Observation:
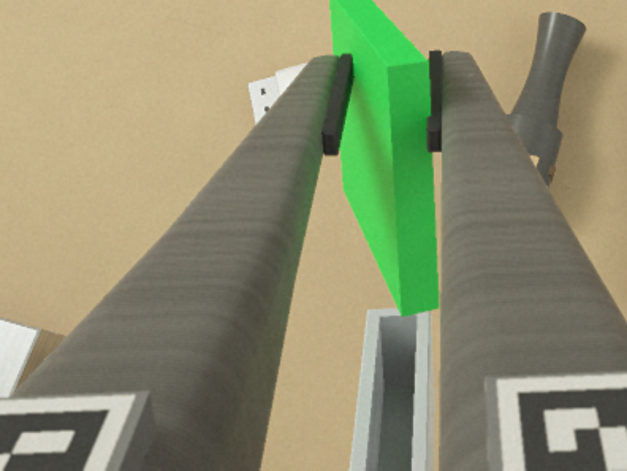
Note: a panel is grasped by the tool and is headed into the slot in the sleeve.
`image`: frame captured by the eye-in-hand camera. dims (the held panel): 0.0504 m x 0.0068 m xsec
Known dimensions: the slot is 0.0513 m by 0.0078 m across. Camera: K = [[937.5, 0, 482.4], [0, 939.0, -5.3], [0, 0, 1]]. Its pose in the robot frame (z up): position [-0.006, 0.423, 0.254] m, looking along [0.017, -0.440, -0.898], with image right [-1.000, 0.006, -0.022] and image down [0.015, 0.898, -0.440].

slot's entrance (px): (392, 411)
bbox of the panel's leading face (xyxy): [343, 185, 439, 318]
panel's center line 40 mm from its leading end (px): (373, 49)
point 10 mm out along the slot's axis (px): (389, 367)
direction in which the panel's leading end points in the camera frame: [0.03, 0.96, 0.26]
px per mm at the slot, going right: 5.6
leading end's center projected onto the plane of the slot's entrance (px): (390, 321)
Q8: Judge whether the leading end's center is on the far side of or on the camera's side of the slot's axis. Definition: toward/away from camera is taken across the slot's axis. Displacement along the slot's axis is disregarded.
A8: far side
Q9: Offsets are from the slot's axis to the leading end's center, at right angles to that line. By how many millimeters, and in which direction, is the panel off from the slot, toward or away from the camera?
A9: 24.1 mm away from the camera
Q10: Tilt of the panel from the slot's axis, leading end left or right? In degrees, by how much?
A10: 0°
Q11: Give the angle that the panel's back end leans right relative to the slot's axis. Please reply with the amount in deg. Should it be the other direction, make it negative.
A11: 0
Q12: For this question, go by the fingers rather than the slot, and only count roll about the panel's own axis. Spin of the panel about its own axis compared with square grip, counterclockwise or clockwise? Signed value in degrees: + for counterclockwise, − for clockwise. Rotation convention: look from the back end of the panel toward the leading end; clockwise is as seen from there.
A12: 17
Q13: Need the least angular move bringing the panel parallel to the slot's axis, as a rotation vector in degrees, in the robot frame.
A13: [-5, -1, -1]
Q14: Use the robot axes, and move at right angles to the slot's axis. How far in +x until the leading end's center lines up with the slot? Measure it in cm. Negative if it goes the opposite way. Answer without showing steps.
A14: -0.28
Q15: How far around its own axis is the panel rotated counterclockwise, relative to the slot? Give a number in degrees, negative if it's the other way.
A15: 17
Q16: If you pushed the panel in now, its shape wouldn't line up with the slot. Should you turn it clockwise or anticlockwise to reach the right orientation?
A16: Turn it clockwise.
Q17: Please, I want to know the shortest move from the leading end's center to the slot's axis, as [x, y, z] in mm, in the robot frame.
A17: [-2.8, 17.4, 16.4]
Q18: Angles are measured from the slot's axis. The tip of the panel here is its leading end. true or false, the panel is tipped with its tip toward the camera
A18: true
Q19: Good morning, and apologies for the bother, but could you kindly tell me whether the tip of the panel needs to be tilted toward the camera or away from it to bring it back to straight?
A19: Away
